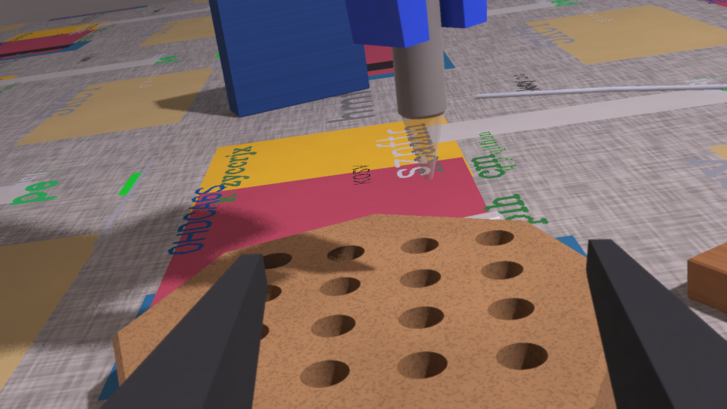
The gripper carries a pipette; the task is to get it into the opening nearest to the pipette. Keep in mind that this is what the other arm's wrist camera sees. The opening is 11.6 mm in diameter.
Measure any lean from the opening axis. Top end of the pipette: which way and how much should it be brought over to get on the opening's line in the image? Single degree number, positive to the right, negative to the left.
-2°
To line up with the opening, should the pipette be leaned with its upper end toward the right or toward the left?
Its upper end should be leaned toward the left.
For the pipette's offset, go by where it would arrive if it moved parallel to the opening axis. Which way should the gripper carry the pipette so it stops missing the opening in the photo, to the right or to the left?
It should carry it to the left.
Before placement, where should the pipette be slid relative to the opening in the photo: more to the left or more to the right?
It should be slid more to the left.
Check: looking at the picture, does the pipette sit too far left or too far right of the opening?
Too far right
